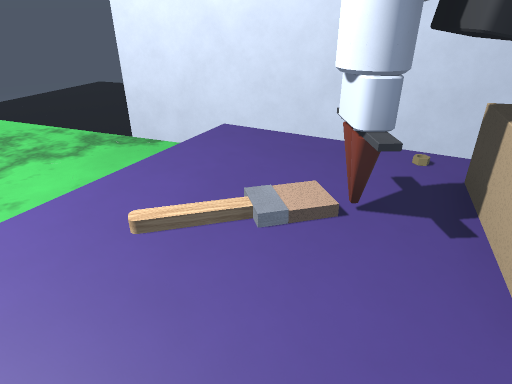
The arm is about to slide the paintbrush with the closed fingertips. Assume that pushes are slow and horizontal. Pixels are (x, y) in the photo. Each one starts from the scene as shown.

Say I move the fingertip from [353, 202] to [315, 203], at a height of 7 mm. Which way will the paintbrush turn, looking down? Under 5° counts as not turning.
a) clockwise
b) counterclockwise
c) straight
c

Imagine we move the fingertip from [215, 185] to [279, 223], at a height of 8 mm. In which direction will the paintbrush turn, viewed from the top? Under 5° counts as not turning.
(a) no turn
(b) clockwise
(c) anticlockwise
c

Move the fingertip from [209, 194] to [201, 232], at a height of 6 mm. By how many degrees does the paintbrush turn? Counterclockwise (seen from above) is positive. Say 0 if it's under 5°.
27

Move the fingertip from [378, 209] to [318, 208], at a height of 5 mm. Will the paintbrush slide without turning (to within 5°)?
Yes
